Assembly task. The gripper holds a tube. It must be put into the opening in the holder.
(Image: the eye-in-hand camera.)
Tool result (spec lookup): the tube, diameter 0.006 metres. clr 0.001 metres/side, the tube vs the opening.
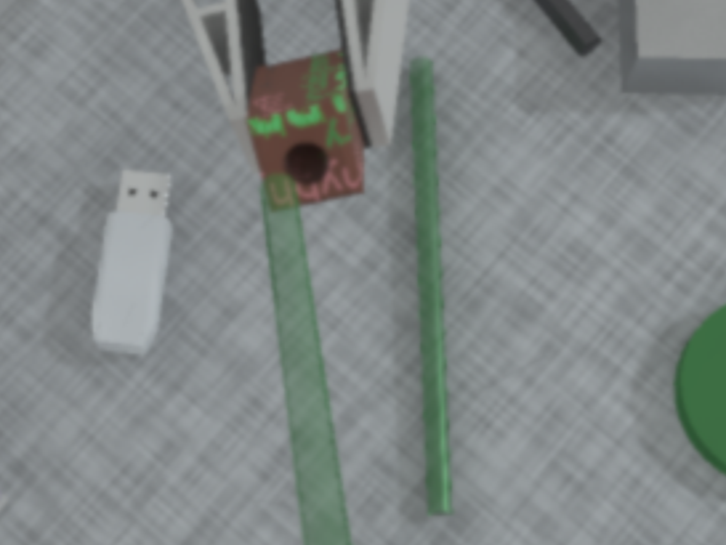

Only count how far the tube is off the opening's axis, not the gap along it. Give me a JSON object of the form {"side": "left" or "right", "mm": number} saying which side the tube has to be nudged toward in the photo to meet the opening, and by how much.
{"side": "right", "mm": 4.2}

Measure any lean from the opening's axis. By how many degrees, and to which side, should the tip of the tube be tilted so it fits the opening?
9° to the right

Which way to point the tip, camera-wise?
Away from the camera.

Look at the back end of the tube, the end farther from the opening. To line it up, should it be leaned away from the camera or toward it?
Toward it

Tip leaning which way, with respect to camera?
Toward the camera.
